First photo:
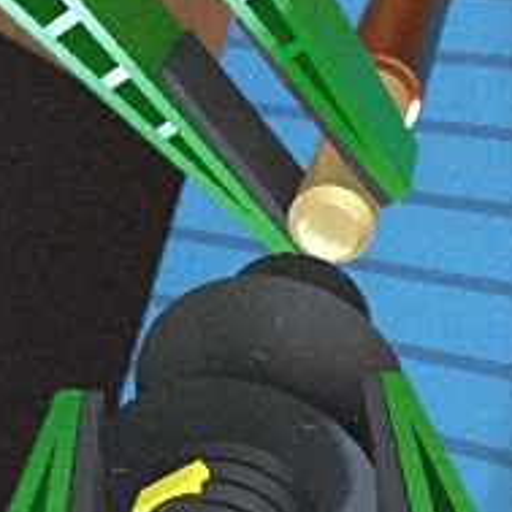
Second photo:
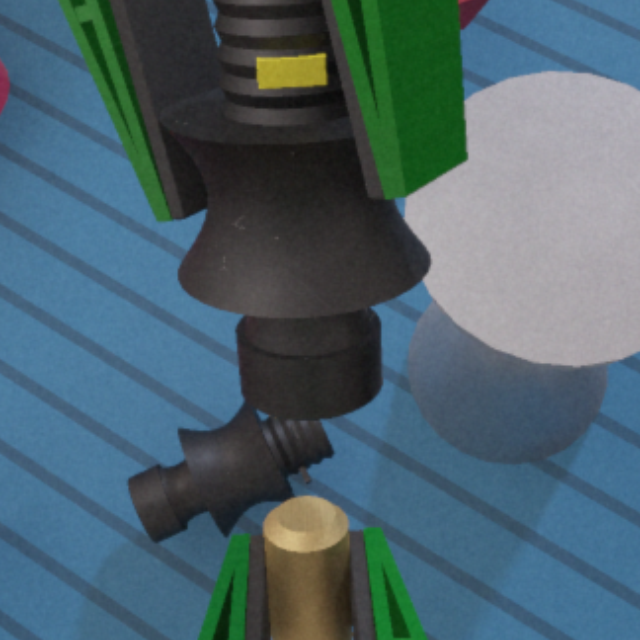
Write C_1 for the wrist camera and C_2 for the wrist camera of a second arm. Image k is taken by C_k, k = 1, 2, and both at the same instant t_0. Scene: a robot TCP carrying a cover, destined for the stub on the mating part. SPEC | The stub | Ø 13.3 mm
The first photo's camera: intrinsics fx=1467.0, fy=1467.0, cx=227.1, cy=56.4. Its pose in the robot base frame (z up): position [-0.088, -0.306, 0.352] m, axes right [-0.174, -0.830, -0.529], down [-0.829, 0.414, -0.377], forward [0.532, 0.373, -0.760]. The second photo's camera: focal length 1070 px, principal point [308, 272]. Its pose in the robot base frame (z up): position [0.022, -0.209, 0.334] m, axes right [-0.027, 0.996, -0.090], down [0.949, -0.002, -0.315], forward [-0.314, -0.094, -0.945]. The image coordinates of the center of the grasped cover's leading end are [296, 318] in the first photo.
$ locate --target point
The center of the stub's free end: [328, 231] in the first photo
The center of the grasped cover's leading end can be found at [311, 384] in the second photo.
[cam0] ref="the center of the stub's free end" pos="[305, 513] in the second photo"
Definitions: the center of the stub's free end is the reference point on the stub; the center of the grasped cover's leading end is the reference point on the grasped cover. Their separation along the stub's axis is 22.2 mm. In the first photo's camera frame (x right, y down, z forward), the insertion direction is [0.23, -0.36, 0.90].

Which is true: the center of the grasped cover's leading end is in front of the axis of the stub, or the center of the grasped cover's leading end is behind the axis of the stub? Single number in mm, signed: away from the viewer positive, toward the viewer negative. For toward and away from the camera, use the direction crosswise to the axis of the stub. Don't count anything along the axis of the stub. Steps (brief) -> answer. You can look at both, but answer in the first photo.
The first photo: leading end at [296, 318], stub at [328, 231]
The second photo: leading end at [311, 384], stub at [305, 513]
Let g be the gap along the axis, d the offset away from the first photo's camera, and s the offset to the right in the first photo
s ≈ -0.2 mm
In the first photo it looks 12.9 mm out along the axis: 0.49 g + 0.87 d = 12.9
In the second photo it looks 18.5 mm out along the axis: 0.8 g + 0.35 d + 0.48 s = 18.5
Solving: g = 22.2 mm, d = 2.3 mm
Answer: 2.3
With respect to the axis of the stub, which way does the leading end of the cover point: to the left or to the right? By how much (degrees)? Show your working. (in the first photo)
Leading end at [296, 318]
30 mm back along its center line: [254, 448]
If it were straight, that would be at [249, 448]
The difference has a component of 3.7 px to the right
At about 8.39 px/mm, that's 3.7 / 8.39 = 0.4 mm
Its back end leans asin(0.4 / 30) = 1° that way, so its leading end points to the left
Answer: left, 1°
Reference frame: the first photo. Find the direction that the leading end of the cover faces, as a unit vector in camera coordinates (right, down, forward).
[0.21, -0.36, 0.91]
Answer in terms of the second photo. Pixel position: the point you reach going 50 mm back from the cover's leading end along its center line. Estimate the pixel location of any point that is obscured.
[290, 45]
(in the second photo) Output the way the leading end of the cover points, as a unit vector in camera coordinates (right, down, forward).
[0.06, 0.92, 0.40]
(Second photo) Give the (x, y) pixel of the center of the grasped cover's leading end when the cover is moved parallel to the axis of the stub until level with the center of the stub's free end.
[317, 508]
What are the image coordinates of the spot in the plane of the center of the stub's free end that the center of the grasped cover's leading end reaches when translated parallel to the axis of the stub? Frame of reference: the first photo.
[323, 242]
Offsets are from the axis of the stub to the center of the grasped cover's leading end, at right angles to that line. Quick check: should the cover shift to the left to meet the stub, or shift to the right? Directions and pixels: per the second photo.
It should shift to the left.
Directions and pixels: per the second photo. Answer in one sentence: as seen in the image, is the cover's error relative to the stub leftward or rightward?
Its error is rightward.
